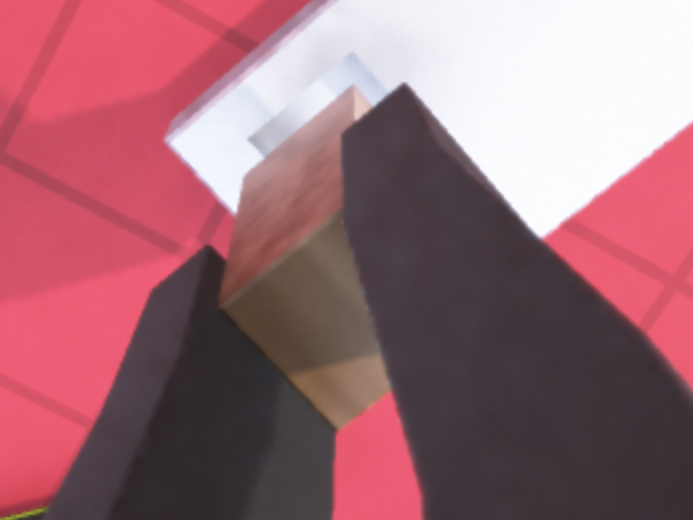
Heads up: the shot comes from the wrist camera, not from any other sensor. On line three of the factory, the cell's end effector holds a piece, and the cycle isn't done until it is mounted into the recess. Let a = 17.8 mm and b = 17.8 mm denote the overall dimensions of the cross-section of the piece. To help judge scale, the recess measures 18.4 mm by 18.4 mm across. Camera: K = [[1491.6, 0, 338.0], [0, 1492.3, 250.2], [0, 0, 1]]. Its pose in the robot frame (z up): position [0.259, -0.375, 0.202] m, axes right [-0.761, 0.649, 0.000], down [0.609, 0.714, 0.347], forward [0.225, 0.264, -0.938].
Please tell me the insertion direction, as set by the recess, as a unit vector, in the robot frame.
[0.00, 0.00, -1.00]

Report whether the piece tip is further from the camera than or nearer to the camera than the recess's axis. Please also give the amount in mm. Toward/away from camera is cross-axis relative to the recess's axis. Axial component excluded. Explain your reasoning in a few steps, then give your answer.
Tip at (344, 181), recess at (344, 146)
Gap along the axis ≈ 14.4 mm
Pushed straight in, it lands at (344, 148)
Its miss has a component of 2.0 px further from the camera
Scale that way ≈ 7.23 px/mm
Offset = 2.0 / 7.23 = 0.3 mm
Answer: 0.3 mm further

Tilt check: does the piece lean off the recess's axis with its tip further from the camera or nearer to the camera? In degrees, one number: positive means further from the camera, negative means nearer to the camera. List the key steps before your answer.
If it were straight, the piece would be seen about 18° from end-on
It's seen about 17° from end-on
Its tail end leans 18 - 17 = 1° nearer to the camera, so its tip points further from the camera
Answer: 1

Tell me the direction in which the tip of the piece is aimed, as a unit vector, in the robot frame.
[0.00, 0.00, -1.00]

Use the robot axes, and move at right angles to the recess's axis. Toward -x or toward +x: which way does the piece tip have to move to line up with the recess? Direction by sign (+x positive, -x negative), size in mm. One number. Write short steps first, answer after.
Move to the right ≈ 0.0 mm, along [-0.77, 0.64, 0.00]
Move further from the camera ≈ -0.3 mm, along [0.64, 0.77, 0.00]
x: 0.0 × -0.77 + -0.3 × 0.64 = -0.2 mm
Answer: -0.2

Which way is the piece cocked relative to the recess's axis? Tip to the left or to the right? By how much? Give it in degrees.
0 degrees

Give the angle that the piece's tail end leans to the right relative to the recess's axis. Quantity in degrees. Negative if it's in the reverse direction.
0
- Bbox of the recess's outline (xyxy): [246, 50, 441, 238]
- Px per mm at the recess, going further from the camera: 7.2
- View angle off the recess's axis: 16 degrees
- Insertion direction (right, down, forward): [0.00, -0.35, 0.94]
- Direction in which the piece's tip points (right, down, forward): [0.00, -0.34, 0.94]
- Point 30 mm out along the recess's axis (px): (345, 220)
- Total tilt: 0 degrees
